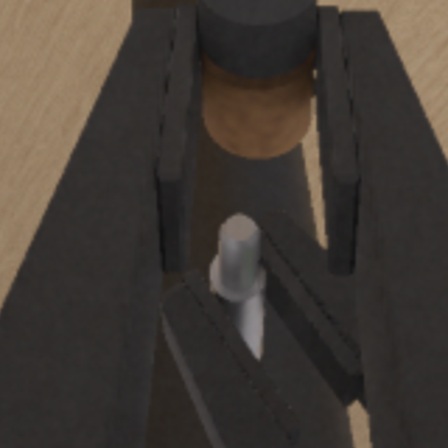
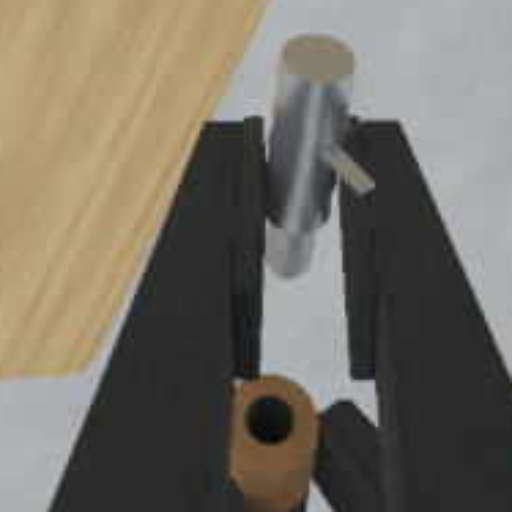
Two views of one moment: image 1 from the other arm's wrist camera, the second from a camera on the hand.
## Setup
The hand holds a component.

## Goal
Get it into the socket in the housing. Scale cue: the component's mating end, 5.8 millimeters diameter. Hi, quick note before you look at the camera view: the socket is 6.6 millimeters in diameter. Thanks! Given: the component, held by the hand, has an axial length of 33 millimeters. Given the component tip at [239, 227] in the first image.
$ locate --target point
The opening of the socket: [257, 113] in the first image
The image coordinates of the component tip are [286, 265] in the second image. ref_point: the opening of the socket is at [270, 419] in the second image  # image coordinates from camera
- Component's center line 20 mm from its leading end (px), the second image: [304, 148]
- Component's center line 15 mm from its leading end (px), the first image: [237, 288]
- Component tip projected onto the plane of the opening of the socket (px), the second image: [274, 394]

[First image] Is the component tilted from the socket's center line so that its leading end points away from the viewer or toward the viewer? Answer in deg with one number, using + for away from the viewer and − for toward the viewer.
1
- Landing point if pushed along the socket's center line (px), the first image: [237, 96]
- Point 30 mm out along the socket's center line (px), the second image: [283, 277]
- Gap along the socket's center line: 27.6 mm
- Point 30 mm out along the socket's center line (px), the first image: [257, 254]

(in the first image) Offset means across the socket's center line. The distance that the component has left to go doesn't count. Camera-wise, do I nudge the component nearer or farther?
nearer

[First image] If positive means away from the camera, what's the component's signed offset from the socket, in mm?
+2.5 mm

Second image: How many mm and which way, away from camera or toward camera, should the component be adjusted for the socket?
3.5 mm toward the camera.

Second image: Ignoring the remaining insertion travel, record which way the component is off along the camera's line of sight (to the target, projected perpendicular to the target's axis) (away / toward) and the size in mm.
Away, 3.5 mm
